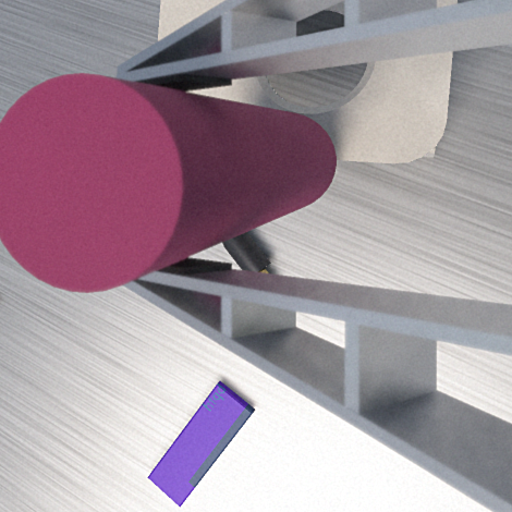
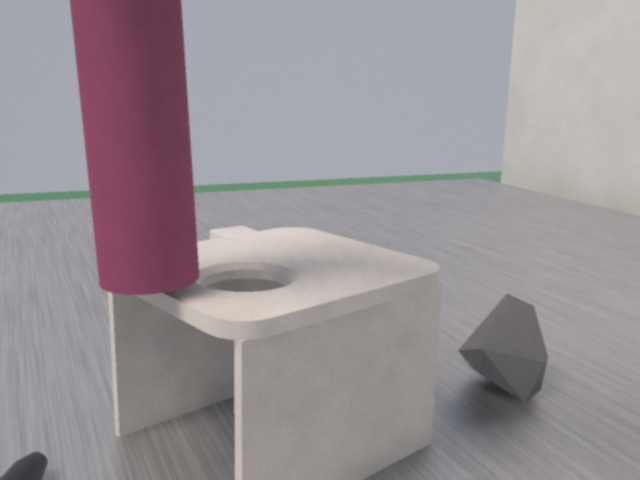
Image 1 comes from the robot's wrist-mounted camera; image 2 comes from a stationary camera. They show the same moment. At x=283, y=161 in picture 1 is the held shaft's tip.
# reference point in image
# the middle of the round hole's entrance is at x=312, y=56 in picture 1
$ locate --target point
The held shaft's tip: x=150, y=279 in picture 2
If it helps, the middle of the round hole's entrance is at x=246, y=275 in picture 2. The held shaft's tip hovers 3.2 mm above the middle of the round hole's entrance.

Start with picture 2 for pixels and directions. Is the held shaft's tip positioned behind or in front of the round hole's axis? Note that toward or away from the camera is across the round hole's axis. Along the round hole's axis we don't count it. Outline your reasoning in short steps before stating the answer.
Tip at x=150, y=279, round hole at x=246, y=275
Gap along the axis ≈ 3.2 mm
Pushed straight in, it lands at x=150, y=290
Its miss has a component of 11.7 px toward the viewer
Scale that way ≈ 1.02 px/mm
Offset = 11.7 / 1.02 = 11.5 mm
=> In front
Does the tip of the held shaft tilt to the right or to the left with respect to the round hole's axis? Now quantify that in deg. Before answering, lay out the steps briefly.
Tip at x=150, y=279
50 mm back along its center line: x=134, y=95
If it were straight, that would be at x=143, y=95
The difference has a component of 8.7 px to the left
At about 3.95 px/mm, that's 8.7 / 3.95 = 2.2 mm
Its top leans asin(2.2 / 50) = 3° that way, so its tip points to the right
=> Right, 3 degrees
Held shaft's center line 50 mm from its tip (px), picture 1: x=236, y=166
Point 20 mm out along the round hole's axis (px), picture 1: x=301, y=45
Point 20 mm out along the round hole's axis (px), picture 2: x=245, y=210
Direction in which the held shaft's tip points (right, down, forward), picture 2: [0.02, 0.97, 0.24]
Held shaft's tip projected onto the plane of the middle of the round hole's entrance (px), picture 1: x=285, y=161
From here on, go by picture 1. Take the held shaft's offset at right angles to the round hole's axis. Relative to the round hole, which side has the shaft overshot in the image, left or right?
Left
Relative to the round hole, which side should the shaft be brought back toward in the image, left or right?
Right
